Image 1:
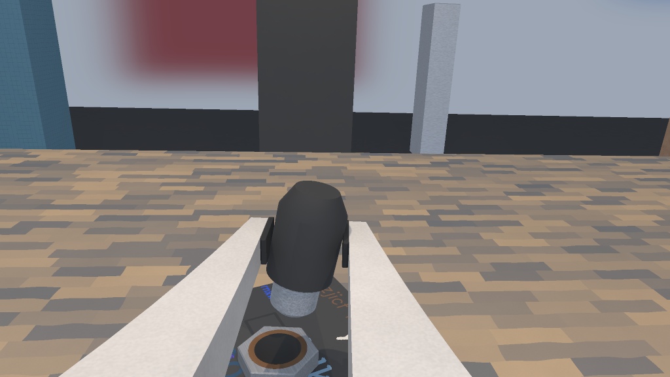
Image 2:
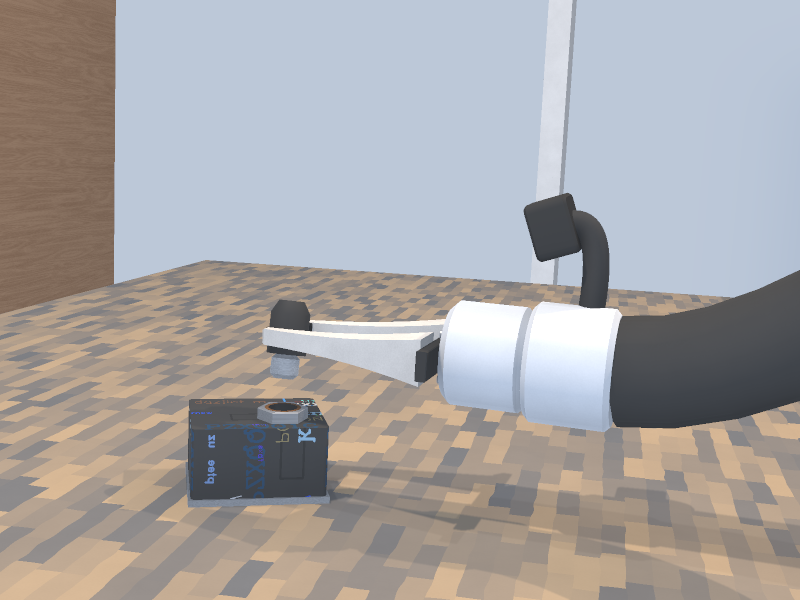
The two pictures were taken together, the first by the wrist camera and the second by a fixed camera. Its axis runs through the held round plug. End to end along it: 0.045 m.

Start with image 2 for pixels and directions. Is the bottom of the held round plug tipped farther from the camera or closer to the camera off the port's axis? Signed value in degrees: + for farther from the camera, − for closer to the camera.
-9
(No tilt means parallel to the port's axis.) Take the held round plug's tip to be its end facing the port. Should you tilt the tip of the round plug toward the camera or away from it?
away
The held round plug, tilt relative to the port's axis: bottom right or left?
left
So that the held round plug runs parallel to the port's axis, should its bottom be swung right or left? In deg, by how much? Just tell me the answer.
right, 5°
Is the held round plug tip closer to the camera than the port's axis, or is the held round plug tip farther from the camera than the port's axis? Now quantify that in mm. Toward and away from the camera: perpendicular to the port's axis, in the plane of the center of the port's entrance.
farther, 5.2 mm
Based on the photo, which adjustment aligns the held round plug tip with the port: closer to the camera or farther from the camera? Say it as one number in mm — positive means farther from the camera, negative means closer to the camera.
-5.2
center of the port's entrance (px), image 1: [277, 348]
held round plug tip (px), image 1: [292, 307]
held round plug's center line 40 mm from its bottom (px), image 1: [314, 203]
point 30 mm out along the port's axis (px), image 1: [277, 273]
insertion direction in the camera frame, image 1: [-0.03, 0.94, 0.33]
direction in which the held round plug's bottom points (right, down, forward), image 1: [-0.21, 0.92, 0.34]
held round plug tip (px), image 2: [283, 378]
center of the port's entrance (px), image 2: [282, 407]
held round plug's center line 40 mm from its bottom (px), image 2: [291, 309]
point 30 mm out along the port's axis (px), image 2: [284, 355]
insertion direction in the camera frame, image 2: [-0.05, 0.99, 0.15]
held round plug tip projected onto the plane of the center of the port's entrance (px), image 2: [282, 404]
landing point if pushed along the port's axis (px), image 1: [291, 344]
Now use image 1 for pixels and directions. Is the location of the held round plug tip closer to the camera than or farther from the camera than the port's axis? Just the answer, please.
farther
